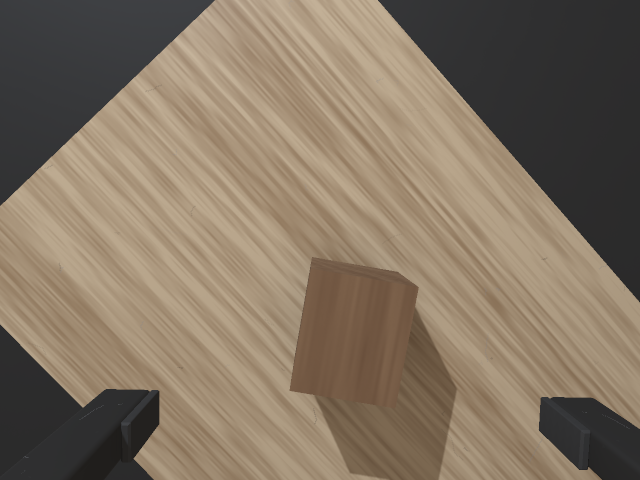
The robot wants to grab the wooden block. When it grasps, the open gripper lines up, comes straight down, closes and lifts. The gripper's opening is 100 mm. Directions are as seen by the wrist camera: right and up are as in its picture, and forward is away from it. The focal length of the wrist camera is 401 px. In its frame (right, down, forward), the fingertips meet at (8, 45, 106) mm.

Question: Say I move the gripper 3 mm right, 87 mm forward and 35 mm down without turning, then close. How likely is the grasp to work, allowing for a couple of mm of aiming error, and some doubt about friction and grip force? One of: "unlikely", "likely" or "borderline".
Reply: unlikely

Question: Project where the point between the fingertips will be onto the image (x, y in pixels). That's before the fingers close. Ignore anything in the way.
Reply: (343, 405)

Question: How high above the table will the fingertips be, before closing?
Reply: 27 mm
